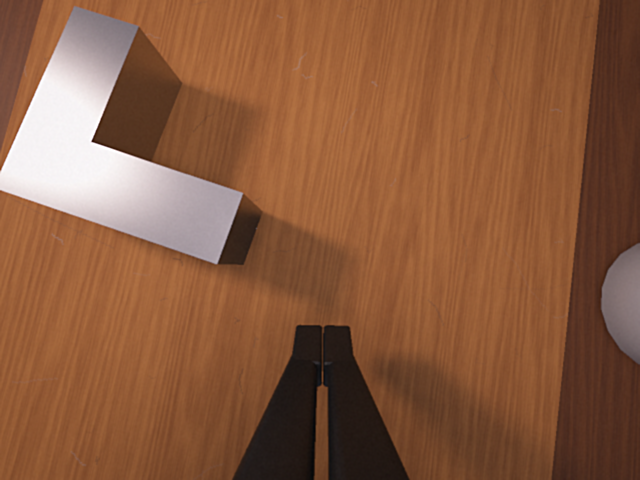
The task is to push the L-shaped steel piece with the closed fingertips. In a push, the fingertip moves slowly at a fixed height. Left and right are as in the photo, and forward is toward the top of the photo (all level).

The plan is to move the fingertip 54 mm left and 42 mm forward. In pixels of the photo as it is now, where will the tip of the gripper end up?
(183, 224)

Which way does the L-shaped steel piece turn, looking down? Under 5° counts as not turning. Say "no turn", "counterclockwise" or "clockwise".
no turn
